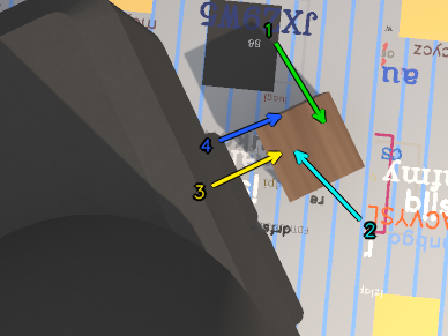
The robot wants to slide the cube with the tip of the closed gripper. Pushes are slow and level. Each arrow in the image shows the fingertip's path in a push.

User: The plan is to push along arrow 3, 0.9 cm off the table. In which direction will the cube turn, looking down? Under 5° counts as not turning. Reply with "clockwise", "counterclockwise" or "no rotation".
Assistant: no rotation

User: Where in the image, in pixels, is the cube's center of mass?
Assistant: (305, 143)

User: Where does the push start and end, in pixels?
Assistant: From (213, 185) to (279, 153)
